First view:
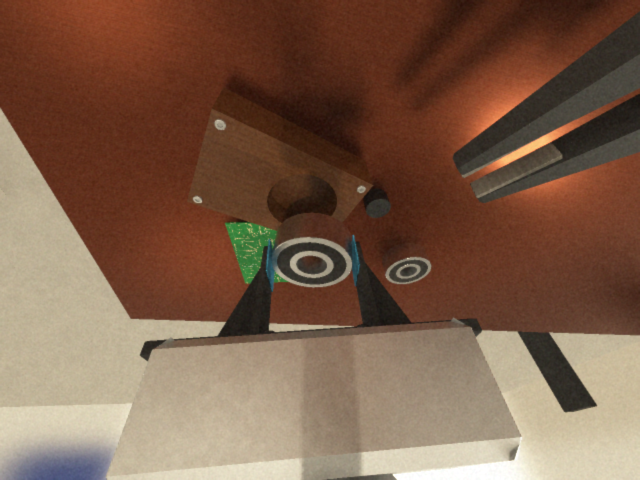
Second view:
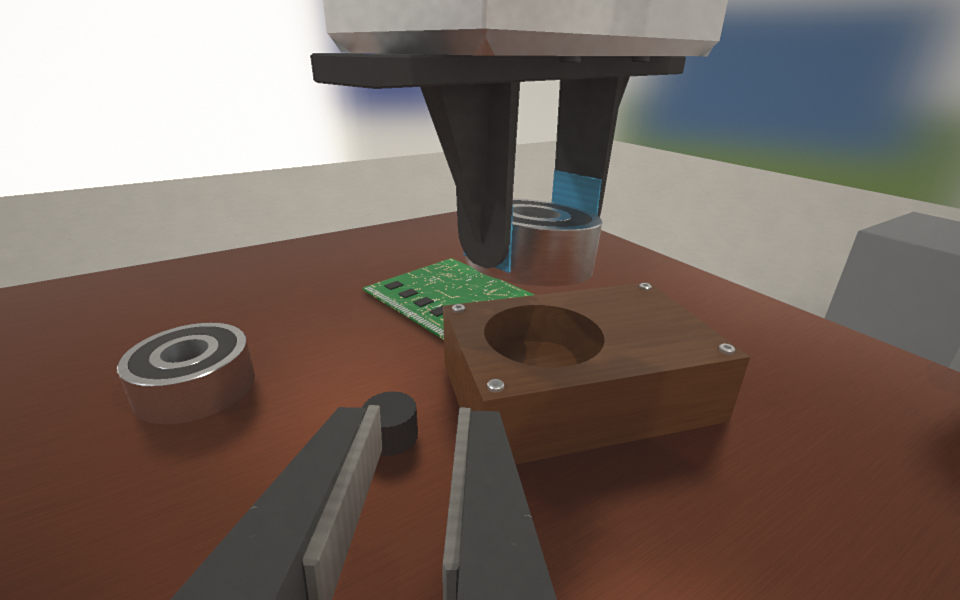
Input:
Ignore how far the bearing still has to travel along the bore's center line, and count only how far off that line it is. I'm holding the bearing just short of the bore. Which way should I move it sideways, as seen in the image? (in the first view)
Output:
Left.
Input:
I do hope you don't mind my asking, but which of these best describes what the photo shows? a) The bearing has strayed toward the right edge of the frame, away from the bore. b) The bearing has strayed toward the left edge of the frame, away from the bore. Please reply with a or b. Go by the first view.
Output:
a
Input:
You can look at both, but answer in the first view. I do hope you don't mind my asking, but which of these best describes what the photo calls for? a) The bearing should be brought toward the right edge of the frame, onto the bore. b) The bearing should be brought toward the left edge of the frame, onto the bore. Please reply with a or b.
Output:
b
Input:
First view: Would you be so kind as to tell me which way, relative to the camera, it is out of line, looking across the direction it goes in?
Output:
Away from the camera
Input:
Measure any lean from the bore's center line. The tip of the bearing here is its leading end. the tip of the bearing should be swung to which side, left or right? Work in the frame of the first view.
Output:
left
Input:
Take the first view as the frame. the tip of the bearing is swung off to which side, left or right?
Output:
right
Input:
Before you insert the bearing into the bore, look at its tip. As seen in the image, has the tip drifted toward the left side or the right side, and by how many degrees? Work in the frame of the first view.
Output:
The right side, 6 degrees
